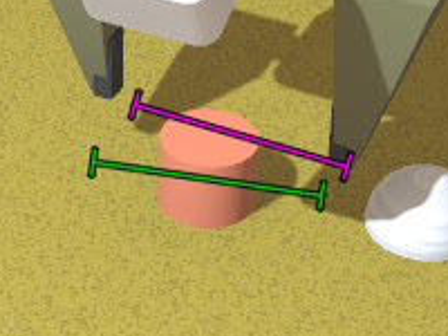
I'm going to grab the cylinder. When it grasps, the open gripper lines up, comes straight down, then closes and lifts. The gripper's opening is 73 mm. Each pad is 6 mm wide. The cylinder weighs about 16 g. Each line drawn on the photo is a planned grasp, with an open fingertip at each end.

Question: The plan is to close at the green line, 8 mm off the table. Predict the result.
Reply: It's held firmly, and lifts cleanly.
